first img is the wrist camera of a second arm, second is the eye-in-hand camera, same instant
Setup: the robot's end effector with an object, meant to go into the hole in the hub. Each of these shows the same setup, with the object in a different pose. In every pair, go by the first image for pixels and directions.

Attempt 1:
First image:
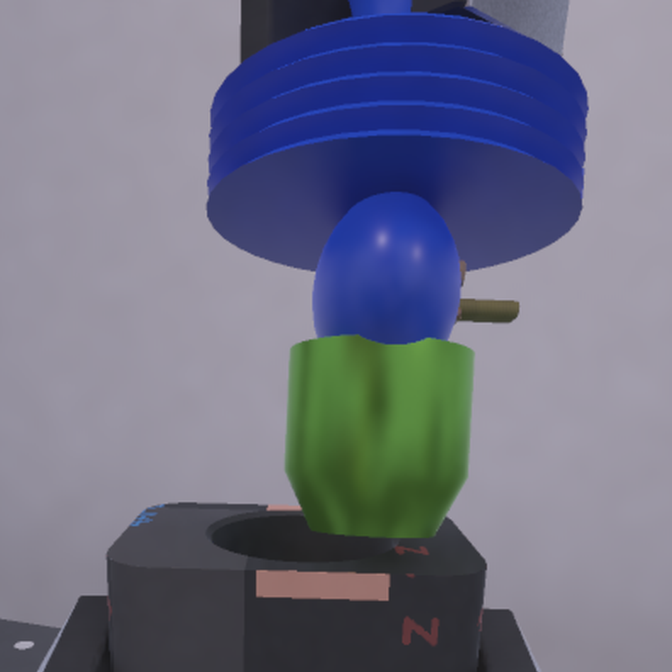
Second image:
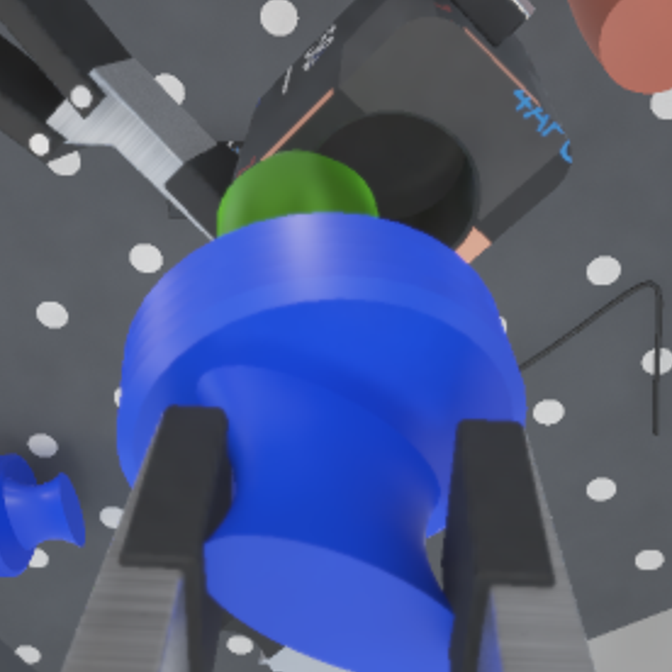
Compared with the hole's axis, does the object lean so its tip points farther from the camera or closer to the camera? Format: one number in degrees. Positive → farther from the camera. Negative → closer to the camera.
-12
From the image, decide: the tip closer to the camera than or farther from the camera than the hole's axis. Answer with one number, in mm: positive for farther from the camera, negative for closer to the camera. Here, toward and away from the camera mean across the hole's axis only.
-14.0
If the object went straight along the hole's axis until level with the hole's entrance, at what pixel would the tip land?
[370, 558]

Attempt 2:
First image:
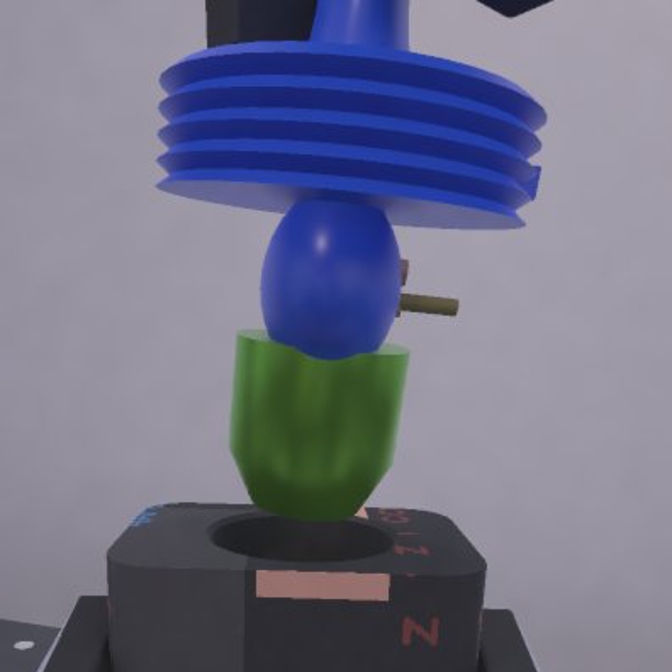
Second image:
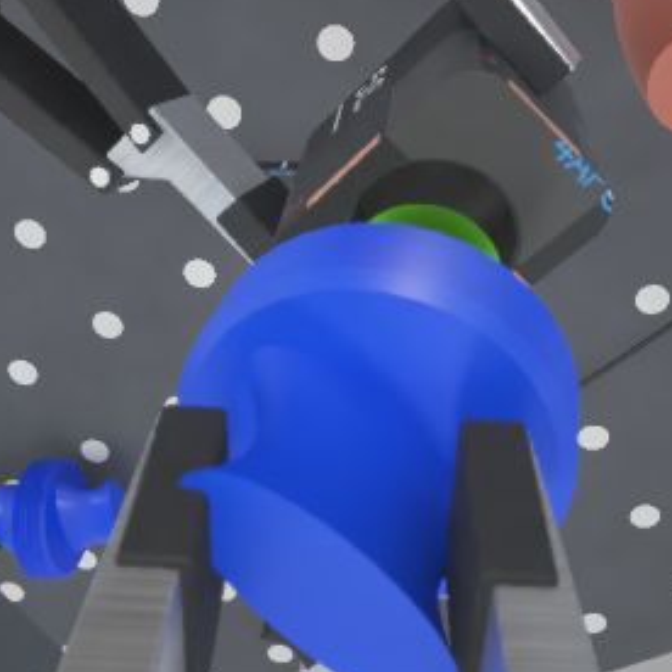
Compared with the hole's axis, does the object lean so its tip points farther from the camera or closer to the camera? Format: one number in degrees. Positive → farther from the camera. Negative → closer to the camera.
5
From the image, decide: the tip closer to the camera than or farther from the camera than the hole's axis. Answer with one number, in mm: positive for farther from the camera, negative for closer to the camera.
-0.1
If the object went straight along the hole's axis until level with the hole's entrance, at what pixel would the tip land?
[303, 532]
